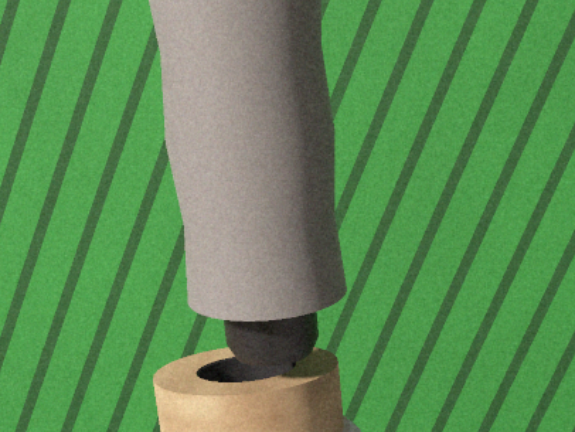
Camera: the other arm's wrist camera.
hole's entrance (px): [246, 368]
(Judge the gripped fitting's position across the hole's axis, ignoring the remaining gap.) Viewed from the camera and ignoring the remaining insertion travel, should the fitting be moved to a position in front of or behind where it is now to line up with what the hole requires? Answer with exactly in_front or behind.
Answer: behind
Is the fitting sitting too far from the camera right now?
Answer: No
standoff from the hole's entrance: 2 mm
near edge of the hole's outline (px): [247, 381]
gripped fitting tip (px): [274, 351]
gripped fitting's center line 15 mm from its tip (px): [254, 169]
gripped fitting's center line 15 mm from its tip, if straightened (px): [253, 166]
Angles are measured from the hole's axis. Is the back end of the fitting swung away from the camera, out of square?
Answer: No
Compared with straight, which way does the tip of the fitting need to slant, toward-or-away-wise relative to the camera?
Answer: Toward the camera
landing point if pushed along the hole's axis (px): [276, 377]
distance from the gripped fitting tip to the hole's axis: 5 mm
